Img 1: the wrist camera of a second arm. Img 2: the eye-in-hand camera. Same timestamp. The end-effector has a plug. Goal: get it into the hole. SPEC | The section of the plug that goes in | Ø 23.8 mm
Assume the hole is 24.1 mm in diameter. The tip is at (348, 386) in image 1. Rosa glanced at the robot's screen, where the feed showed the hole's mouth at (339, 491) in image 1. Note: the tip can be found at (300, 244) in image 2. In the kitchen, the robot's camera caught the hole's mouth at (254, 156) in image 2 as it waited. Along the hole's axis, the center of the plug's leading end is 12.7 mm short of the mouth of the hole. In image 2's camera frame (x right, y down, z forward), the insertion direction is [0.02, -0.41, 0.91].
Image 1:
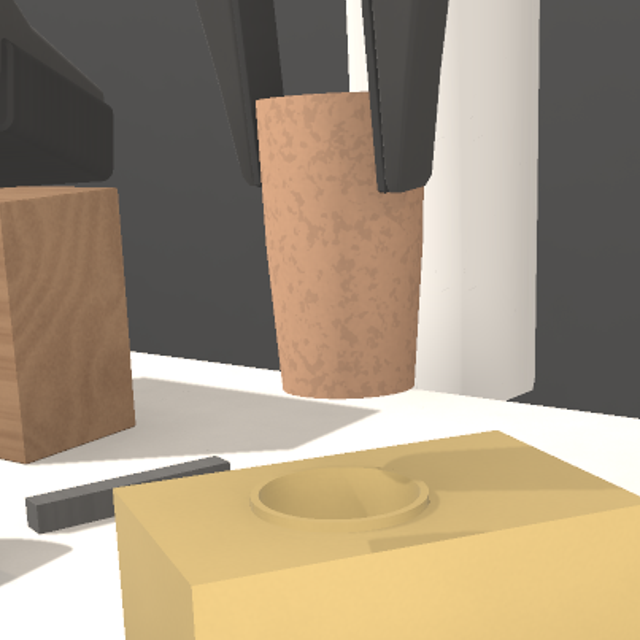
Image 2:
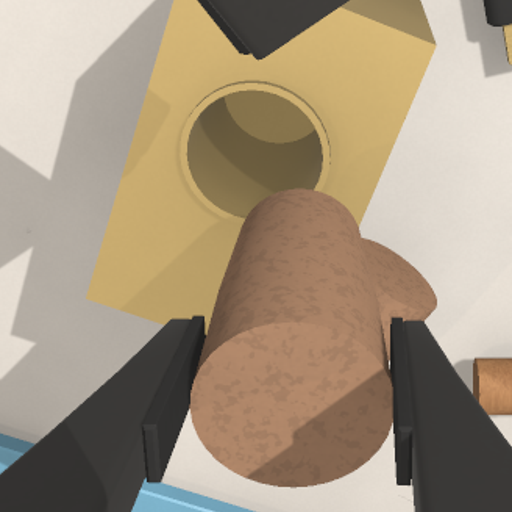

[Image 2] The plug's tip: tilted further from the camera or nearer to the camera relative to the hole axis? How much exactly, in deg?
nearer, 2 degrees

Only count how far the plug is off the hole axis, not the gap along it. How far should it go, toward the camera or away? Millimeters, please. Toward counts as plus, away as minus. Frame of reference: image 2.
+8.6 mm

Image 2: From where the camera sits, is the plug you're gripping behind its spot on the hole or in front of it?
Behind

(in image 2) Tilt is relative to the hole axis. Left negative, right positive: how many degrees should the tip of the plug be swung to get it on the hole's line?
3°

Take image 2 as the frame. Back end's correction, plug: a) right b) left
b

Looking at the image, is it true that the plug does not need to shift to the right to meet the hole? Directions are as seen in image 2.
Yes

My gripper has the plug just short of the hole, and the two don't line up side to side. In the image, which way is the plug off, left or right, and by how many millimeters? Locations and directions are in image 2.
Right, 11.1 mm
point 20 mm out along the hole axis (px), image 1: (335, 360)
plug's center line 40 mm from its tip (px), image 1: (340, 123)
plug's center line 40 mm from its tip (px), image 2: (293, 390)
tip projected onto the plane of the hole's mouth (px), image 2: (305, 215)
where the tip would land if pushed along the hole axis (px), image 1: (350, 463)
